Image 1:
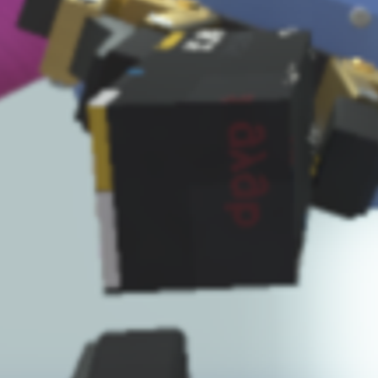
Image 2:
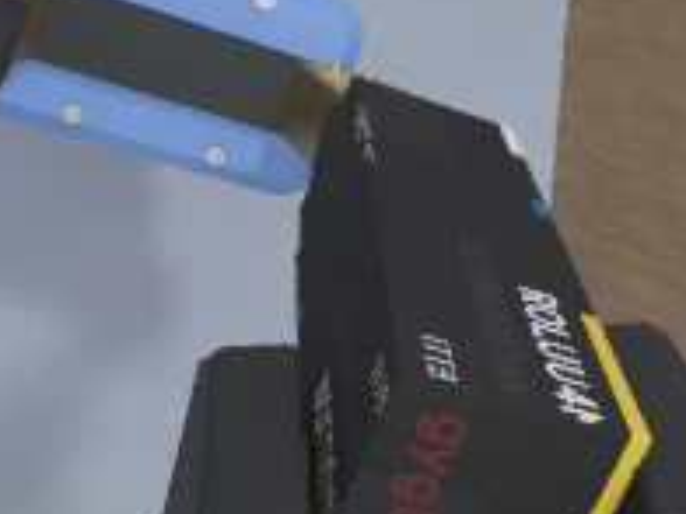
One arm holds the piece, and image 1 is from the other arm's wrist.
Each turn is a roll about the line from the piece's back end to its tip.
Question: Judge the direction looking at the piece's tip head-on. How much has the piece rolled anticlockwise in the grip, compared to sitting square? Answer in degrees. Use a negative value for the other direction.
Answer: 22

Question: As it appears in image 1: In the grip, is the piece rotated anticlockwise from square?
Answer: Yes

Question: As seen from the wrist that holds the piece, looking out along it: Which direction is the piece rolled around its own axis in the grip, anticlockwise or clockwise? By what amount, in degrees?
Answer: 22 degrees clockwise

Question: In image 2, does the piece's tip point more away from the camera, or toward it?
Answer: Away

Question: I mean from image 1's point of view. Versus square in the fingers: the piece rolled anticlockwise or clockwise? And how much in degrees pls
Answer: 22 degrees anticlockwise
